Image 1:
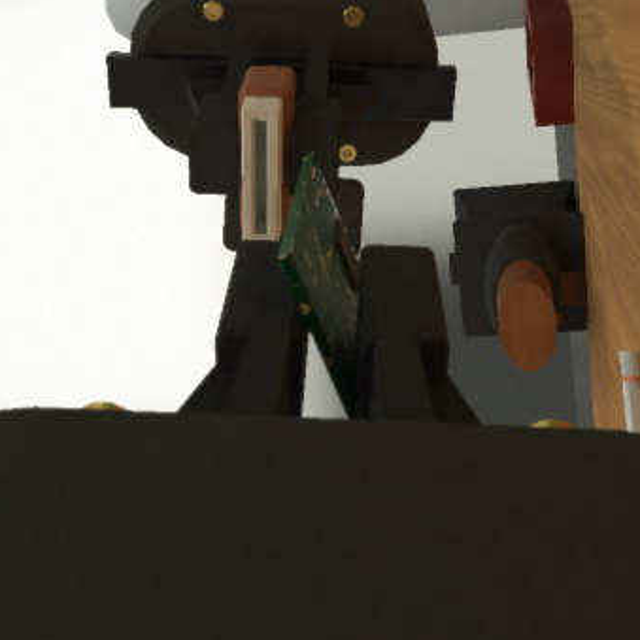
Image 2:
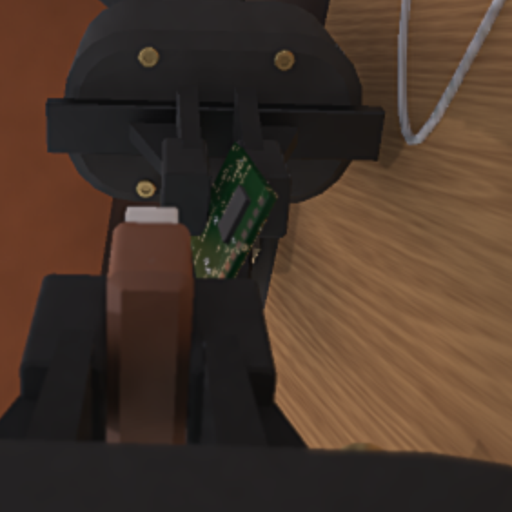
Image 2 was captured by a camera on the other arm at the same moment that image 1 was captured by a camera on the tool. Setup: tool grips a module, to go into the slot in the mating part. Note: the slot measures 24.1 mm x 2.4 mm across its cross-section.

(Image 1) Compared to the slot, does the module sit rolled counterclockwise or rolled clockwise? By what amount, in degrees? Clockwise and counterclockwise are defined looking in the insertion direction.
counterclockwise, 24°
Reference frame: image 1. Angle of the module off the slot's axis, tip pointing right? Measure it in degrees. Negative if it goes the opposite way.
1
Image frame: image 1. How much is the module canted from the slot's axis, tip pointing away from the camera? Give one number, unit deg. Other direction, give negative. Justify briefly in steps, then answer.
Tip at [333, 211]
50 mm back along its center line: [325, 311]
If it were straight, that would be at [324, 381]
The difference has a component of 65.2 px towards the camera
At about 6.49 px/mm, that's 65.2 / 6.49 = 10.0 mm
Its tail end leans asin(10.0 / 50) = 12° that way, so its tip points away from the camera
=> 12
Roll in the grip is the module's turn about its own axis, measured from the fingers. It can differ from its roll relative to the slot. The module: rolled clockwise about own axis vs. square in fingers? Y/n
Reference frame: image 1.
no
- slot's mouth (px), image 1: [260, 179]
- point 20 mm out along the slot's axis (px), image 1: [249, 227]
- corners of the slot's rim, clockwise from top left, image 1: [254, 121], [267, 121], [266, 235], [254, 234]
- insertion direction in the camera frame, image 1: [0.01, -0.43, 0.90]
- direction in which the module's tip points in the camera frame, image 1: [0.01, -0.24, 0.97]
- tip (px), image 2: [239, 259]
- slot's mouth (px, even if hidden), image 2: [150, 295]
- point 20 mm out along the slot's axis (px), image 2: [151, 236]
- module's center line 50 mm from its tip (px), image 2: [217, 197]
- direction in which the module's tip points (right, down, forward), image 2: [-0.01, 0.26, -0.97]
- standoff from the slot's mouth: 12.0 mm
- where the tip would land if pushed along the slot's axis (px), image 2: [246, 296]
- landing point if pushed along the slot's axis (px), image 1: [334, 184]
